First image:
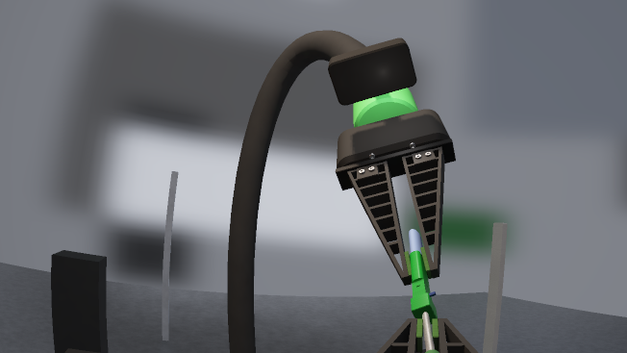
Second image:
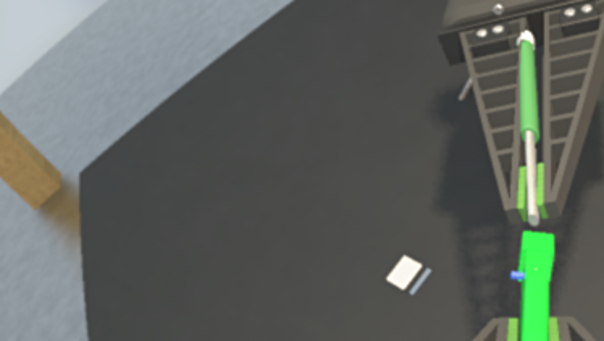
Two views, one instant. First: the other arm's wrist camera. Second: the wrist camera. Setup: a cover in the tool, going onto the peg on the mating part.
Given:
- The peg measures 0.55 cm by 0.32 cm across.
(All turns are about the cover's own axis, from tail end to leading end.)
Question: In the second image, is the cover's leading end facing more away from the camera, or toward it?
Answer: Away

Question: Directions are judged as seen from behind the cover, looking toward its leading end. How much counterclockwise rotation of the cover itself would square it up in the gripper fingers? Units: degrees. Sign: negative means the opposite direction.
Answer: 8

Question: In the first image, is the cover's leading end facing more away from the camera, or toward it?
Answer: Toward

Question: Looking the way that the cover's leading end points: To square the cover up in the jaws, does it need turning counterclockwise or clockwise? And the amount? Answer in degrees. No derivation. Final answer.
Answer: Counterclockwise, 8 degrees

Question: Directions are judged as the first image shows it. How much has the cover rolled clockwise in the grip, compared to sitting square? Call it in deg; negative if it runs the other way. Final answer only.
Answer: -8

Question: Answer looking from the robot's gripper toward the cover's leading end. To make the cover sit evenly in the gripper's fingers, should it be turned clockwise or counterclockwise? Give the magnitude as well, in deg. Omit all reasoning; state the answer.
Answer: Counterclockwise, 8 degrees
